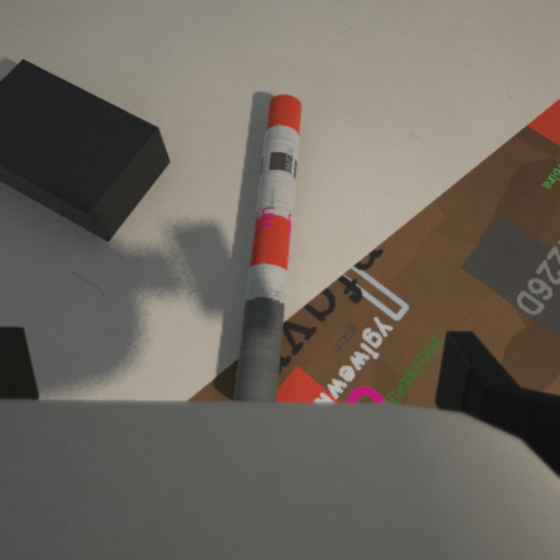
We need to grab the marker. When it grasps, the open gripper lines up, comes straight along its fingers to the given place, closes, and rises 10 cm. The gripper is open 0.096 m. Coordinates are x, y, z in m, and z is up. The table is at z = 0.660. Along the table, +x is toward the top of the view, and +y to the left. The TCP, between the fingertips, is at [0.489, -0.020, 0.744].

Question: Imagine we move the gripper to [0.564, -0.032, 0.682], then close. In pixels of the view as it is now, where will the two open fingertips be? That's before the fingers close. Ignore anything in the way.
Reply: [166, 210] and [403, 212]

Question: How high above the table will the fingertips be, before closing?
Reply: 0.022 m

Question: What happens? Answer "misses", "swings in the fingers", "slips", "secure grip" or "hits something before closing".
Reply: slips
